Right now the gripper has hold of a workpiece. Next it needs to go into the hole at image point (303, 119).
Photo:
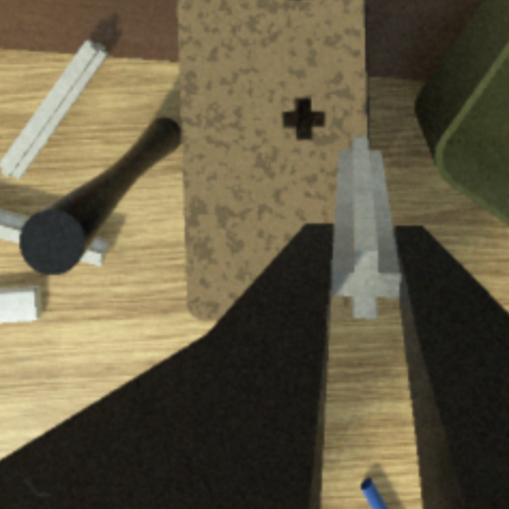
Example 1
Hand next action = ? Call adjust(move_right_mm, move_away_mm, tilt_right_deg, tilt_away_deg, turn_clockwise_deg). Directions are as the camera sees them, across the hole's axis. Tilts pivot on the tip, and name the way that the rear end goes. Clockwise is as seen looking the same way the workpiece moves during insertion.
adjust(-17.2, -6.8, 0, 0, -2)
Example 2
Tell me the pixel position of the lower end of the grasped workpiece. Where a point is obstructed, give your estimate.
(359, 156)
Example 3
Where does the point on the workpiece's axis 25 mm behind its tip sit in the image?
(361, 187)
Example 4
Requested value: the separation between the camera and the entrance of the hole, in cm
20.0 cm
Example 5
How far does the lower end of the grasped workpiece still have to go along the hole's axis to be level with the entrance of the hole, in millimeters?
Can't tell exactly from nearly end-on: about 1 to 22 mm. A look from the side would settle it.
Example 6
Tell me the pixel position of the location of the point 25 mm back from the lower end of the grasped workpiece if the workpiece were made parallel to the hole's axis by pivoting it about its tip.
(361, 187)
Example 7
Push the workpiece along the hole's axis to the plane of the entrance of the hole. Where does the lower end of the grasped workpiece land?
(359, 148)
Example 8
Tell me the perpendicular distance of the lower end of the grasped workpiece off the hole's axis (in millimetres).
18.5
